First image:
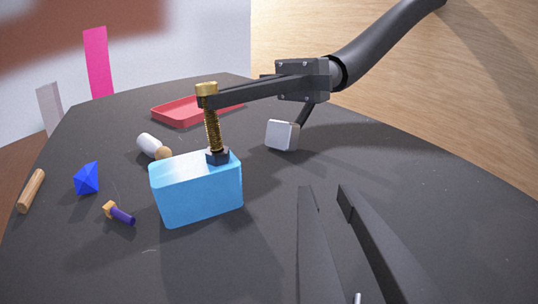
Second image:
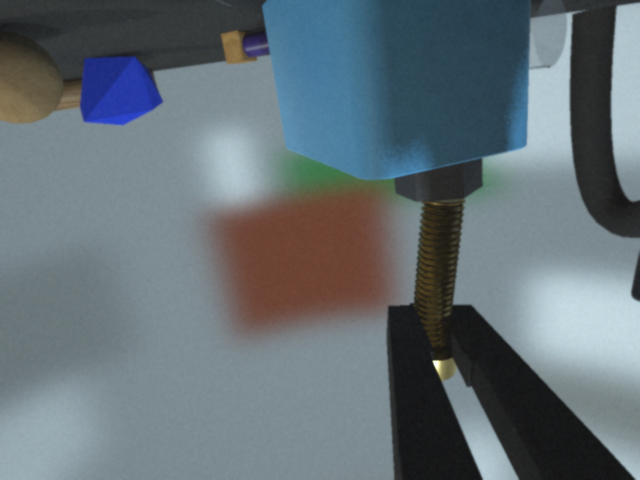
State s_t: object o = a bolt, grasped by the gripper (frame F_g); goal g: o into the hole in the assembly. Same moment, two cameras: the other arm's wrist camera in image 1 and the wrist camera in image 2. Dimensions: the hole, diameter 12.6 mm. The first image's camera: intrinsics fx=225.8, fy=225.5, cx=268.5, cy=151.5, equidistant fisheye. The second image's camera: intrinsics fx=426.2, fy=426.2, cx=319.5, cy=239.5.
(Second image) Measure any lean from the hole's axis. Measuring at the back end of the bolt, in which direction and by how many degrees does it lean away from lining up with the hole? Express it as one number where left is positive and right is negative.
+7.6°
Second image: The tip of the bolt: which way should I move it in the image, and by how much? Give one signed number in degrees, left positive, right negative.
7.6°
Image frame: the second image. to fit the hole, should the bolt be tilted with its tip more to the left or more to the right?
left
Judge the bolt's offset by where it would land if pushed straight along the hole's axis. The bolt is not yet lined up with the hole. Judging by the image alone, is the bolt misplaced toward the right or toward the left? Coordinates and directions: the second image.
Toward the right
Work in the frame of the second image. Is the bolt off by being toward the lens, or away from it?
Away from the lens, 1.9 mm.
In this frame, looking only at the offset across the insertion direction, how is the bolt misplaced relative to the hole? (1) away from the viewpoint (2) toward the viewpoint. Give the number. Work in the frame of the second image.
1
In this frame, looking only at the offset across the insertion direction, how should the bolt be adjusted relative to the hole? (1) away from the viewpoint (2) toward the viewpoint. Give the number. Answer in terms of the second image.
2
